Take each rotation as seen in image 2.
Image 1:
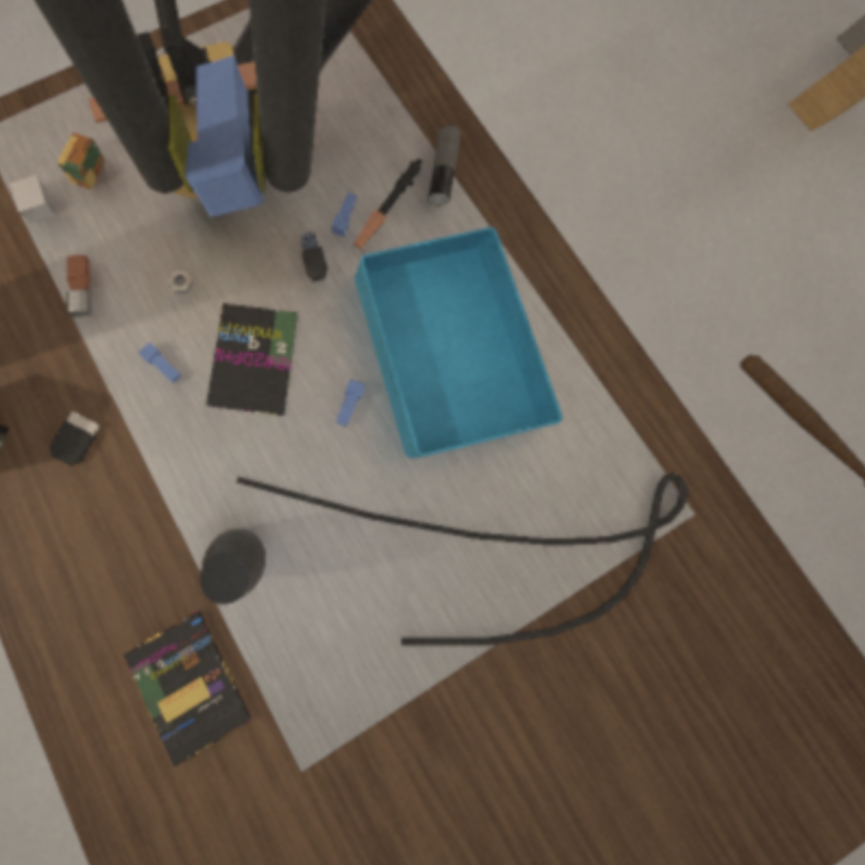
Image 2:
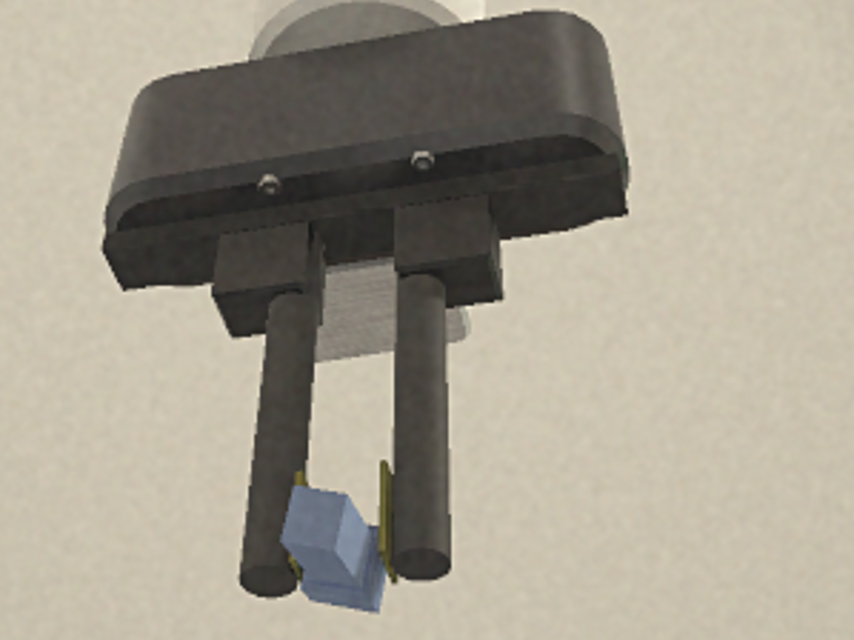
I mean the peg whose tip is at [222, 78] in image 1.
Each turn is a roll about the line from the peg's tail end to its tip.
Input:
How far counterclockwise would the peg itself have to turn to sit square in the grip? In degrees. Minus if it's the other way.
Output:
15
